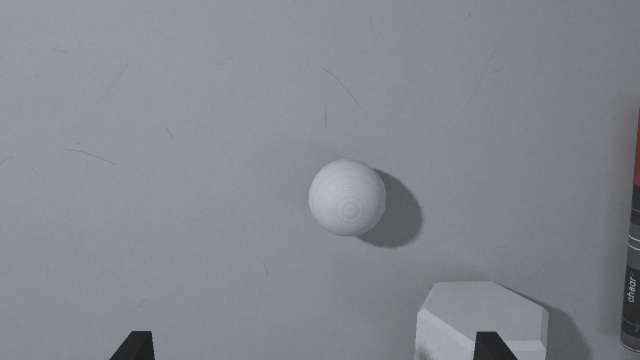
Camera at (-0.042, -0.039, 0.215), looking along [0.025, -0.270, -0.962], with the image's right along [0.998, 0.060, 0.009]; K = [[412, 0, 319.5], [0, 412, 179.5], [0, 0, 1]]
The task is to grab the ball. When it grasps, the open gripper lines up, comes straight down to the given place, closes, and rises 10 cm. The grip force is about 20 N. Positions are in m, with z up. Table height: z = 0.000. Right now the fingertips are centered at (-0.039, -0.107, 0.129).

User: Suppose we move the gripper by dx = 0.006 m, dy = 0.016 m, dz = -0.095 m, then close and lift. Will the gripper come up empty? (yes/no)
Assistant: yes

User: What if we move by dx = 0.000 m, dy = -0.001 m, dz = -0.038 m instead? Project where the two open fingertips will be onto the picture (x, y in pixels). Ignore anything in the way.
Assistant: (197, 278) and (431, 278)

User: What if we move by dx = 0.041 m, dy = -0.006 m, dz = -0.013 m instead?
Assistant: (320, 347) and (597, 347)

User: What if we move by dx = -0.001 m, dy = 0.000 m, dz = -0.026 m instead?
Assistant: (183, 295) and (438, 296)

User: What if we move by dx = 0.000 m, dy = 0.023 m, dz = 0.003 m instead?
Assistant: (143, 276) and (495, 277)

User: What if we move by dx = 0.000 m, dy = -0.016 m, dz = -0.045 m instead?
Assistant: (203, 307) and (420, 308)
